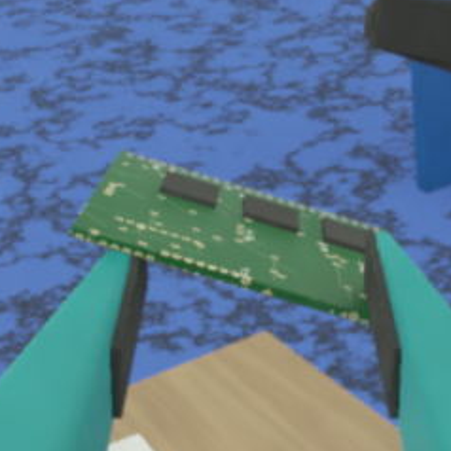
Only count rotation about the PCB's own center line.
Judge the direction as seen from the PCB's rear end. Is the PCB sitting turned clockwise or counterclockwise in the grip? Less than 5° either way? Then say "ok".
clockwise

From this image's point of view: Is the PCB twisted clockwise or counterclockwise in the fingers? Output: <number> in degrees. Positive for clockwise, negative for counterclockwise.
17

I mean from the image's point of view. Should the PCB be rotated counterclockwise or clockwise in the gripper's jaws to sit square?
counterclockwise

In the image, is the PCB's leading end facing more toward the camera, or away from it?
away
